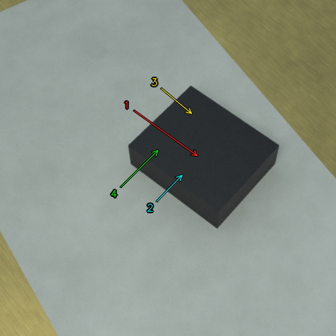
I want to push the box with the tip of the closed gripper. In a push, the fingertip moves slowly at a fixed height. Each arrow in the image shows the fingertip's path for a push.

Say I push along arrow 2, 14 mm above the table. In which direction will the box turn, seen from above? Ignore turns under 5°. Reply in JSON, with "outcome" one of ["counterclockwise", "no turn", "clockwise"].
{"outcome": "no turn"}
